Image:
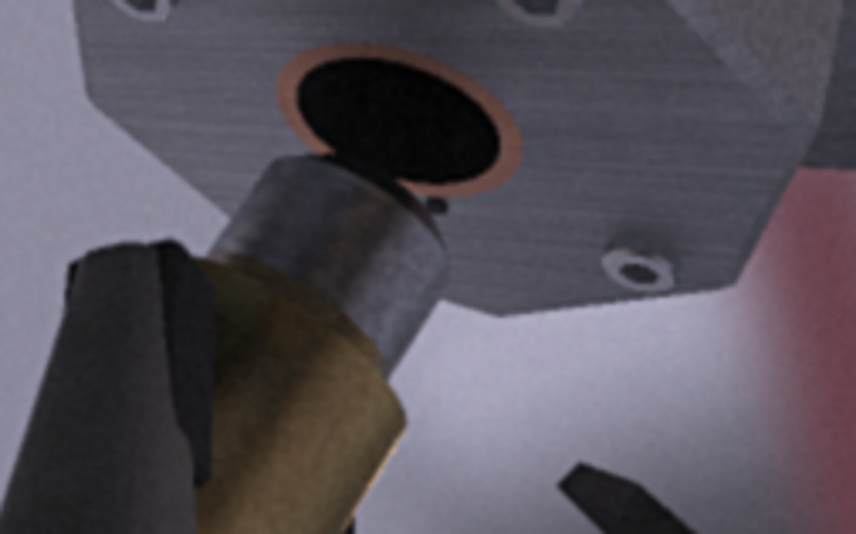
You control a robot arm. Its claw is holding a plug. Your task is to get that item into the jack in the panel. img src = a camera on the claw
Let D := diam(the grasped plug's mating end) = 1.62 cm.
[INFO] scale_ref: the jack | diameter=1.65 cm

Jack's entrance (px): [396, 123]
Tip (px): [373, 201]
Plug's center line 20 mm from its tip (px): [232, 413]
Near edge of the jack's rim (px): [416, 66]
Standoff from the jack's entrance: 6.8 mm
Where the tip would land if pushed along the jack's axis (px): [398, 130]
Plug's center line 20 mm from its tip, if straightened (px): [291, 433]

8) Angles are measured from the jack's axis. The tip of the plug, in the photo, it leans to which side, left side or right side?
right

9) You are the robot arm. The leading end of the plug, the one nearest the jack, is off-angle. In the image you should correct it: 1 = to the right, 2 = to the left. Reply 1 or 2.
2

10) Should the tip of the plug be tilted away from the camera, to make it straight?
Yes

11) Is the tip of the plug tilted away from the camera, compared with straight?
No

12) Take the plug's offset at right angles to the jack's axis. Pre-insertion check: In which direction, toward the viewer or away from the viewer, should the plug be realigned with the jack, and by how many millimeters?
Toward the viewer, 0.9 mm

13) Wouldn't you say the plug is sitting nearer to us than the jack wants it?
No
